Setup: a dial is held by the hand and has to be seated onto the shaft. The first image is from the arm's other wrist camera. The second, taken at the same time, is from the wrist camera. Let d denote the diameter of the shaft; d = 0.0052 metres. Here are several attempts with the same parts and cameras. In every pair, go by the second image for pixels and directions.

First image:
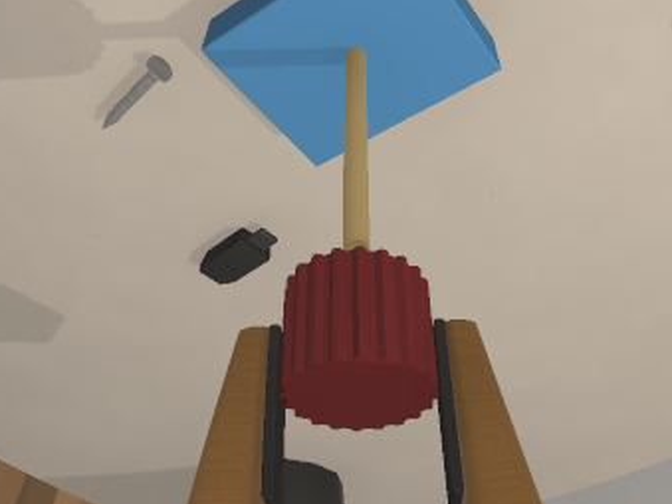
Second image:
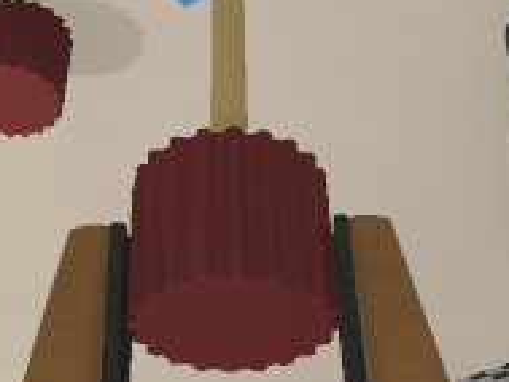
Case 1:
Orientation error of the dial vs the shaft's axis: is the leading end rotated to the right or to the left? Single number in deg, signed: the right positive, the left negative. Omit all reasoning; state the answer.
0.0
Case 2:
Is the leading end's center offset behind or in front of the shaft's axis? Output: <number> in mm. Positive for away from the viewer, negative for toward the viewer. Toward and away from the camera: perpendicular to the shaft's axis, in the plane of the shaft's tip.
0.0
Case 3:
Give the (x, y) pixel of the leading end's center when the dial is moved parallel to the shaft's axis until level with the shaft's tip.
[229, 128]

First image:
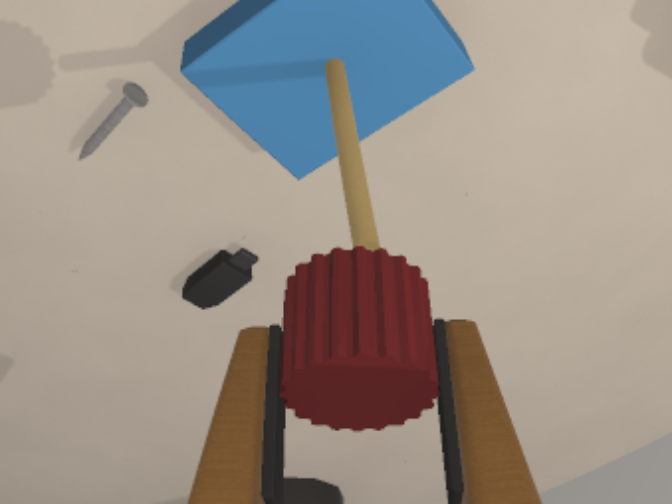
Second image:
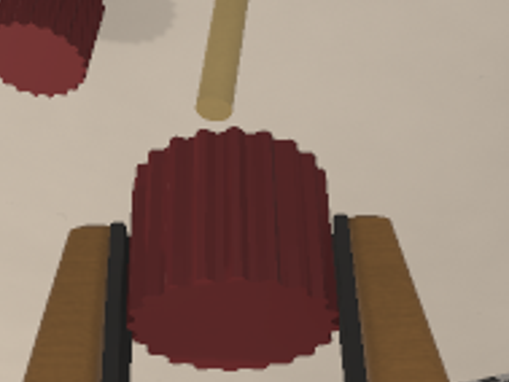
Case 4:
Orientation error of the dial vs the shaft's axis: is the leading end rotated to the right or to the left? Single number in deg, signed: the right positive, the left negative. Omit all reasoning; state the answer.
-6.6
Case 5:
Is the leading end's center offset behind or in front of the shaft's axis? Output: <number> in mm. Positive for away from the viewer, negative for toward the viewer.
+1.3
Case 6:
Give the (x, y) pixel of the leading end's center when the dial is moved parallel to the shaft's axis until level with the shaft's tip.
[239, 119]

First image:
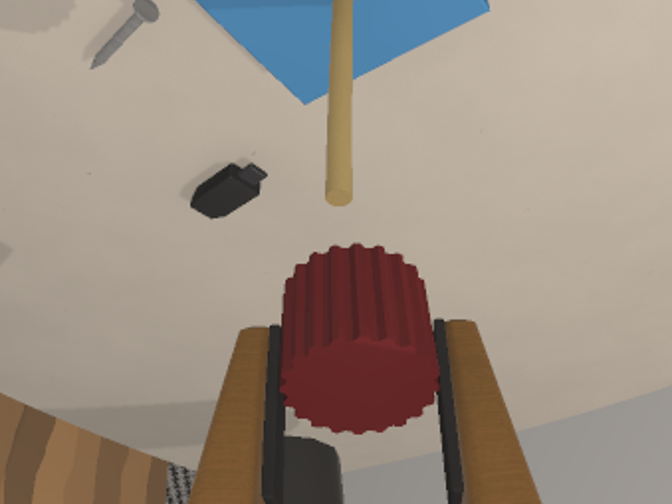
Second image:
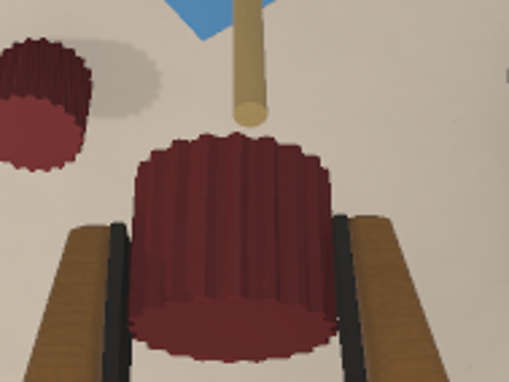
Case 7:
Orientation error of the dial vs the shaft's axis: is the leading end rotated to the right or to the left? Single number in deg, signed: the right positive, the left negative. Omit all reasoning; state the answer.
+1.6
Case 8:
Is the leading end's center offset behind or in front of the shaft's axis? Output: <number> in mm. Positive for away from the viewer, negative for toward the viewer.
-5.2
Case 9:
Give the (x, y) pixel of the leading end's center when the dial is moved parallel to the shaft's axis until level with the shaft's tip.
[232, 89]

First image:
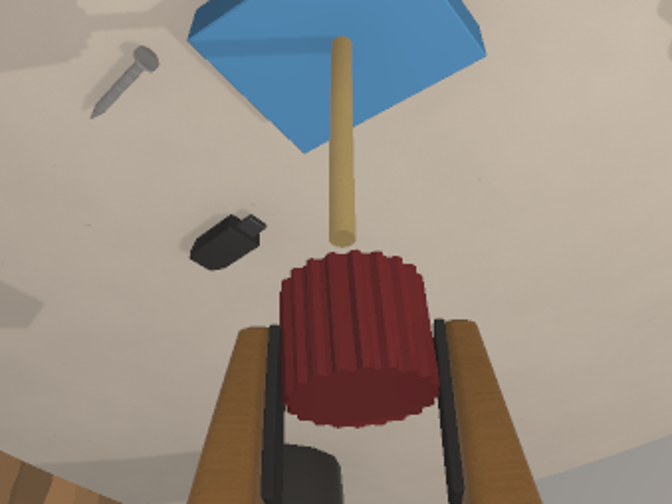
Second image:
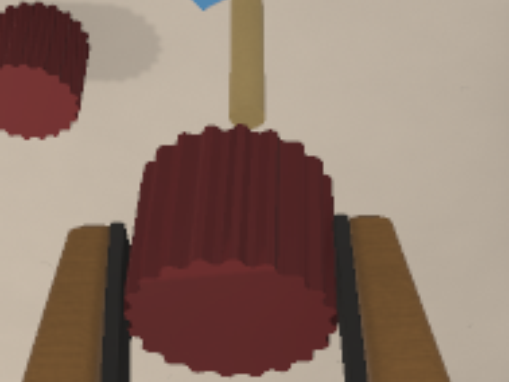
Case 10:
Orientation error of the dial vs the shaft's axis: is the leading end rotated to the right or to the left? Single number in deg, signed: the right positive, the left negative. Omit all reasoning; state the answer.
+2.7
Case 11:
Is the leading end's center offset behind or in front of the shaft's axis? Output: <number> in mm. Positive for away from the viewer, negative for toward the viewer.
+0.9
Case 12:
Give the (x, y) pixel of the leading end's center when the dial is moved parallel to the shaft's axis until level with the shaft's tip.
[236, 121]

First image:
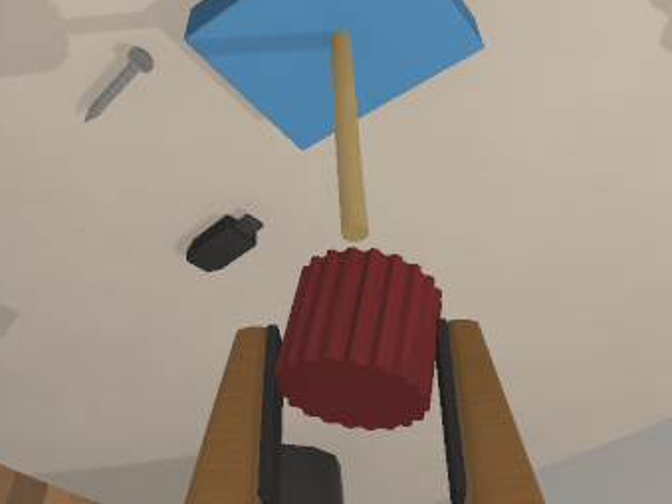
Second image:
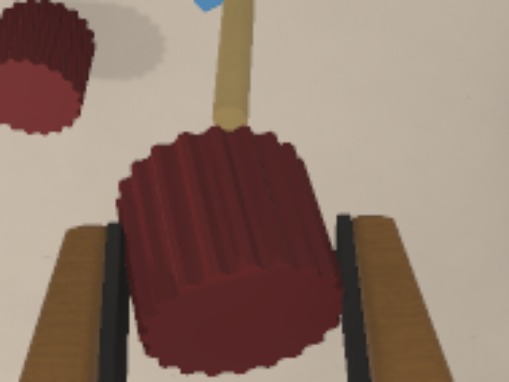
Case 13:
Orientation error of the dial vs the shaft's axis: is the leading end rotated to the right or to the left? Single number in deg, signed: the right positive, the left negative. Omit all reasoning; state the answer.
-14.2
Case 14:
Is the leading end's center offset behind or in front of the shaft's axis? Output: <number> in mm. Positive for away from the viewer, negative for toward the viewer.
-0.3
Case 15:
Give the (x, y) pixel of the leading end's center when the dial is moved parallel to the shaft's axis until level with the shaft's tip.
[217, 116]
